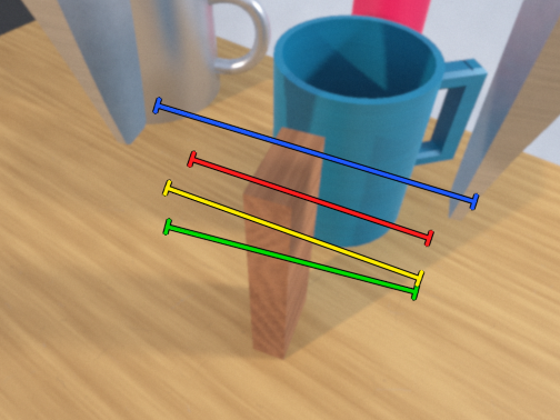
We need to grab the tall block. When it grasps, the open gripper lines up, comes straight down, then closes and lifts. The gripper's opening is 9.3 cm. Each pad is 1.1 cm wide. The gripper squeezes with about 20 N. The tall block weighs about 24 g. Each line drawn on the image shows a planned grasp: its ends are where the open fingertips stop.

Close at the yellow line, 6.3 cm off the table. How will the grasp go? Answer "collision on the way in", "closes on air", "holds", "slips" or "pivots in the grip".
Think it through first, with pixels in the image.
Open fingertips: [167, 187] and [419, 278]
Way in: clear.
The fingers overlap it by 3.3 cm from their tips.
Width at the pads: 1.4 cm
Once gripped, the pads press on it head-on.
Weight: about 24 g
Center of mass: [282, 261], 0.2 cm horizontally from the middle of where it's gripped
The pads can hold that.
Answer: holds
